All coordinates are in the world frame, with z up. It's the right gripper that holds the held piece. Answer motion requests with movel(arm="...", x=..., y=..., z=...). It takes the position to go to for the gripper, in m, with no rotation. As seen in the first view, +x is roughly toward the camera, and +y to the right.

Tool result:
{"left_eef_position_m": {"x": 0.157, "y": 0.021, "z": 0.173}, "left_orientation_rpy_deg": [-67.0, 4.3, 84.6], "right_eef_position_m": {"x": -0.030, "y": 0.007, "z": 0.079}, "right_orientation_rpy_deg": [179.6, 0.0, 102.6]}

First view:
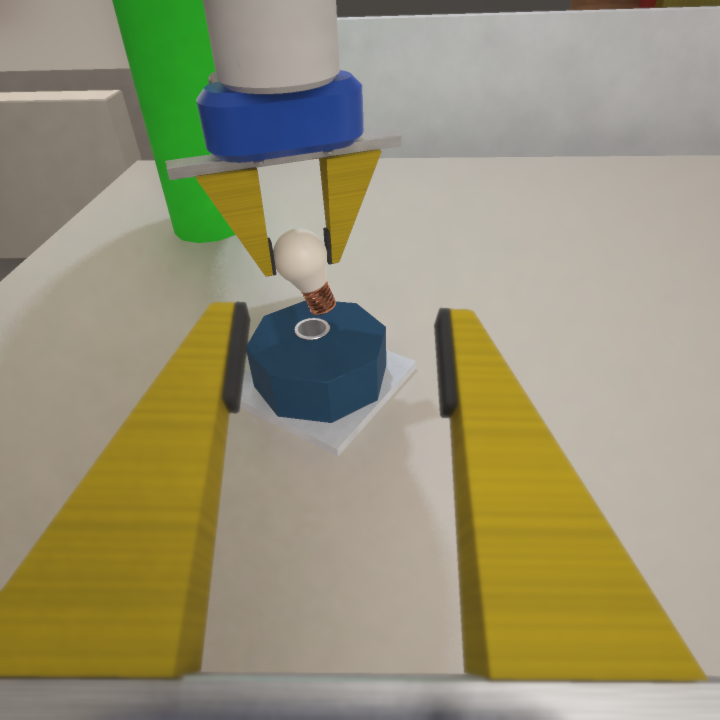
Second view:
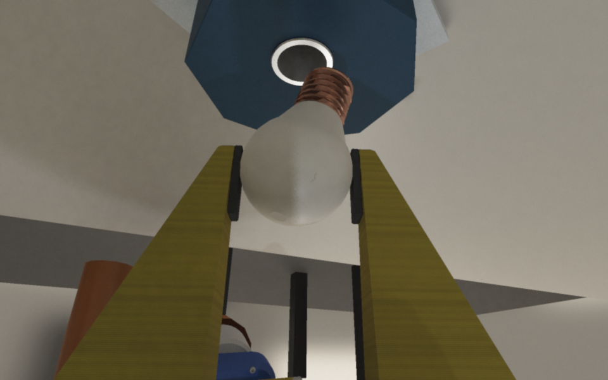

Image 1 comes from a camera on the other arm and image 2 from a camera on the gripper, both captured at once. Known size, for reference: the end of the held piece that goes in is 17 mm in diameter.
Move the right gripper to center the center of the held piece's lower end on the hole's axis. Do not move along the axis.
movel(arm="right", x=-0.026, y=-0.001, z=0.079)
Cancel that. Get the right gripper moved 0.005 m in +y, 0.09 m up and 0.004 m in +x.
movel(arm="right", x=-0.026, y=0.012, z=0.169)
